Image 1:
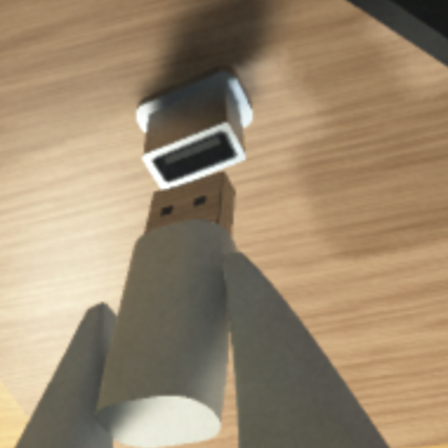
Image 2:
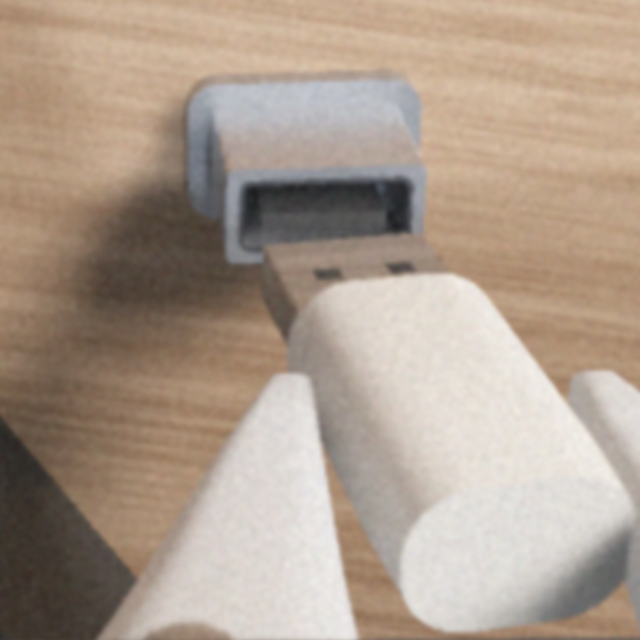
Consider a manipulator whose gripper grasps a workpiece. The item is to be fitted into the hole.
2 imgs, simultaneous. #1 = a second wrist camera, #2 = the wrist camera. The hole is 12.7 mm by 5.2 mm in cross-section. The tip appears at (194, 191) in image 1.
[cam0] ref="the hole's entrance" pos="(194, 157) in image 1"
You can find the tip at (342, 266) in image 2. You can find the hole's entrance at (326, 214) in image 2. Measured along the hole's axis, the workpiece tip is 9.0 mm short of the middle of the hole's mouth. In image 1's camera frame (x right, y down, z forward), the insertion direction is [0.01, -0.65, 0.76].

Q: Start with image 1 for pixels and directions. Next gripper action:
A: Swing the workpiece's rear end 6 degrees right and 3 degrees to the near side, pivoting on its tip. Then slide it straight in.
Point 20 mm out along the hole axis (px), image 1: (193, 240)
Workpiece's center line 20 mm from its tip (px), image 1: (178, 292)
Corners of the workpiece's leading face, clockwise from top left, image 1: (152, 191), (224, 169), (236, 191), (166, 211)
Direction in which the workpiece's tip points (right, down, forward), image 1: [0.11, -0.69, 0.72]
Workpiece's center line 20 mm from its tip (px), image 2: (423, 397)
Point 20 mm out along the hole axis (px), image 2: (366, 334)
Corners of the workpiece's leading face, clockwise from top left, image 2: (262, 244), (423, 231), (420, 286), (261, 300)
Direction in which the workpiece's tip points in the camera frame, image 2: [-0.18, -0.45, 0.87]
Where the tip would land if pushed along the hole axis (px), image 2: (325, 215)
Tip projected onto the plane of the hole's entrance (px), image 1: (194, 157)
